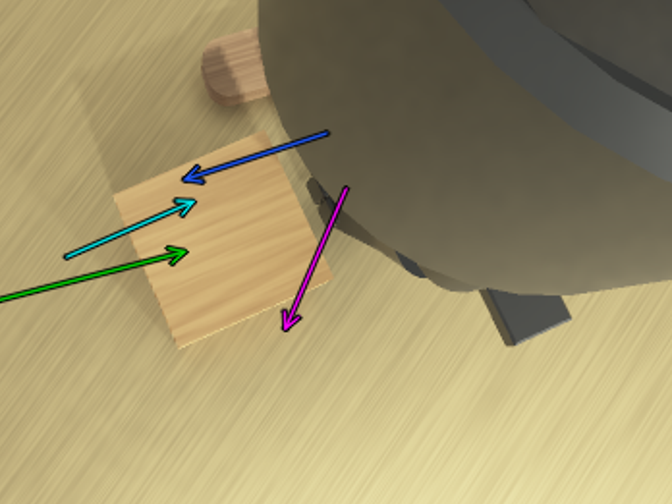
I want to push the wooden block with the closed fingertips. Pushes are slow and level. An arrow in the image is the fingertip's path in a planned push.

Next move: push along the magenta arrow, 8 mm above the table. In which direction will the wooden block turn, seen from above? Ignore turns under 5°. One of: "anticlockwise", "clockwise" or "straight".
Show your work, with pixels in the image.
The push goes from (346, 188) to (285, 328).
In the image, it goes mostly down.
The center of mass is at (218, 246). Projected to the push's height, it's at (216, 251).
The push's line passes right of the center of mass.
Pushing down, right of the center of mass, turns it clockwise.
Answer: clockwise
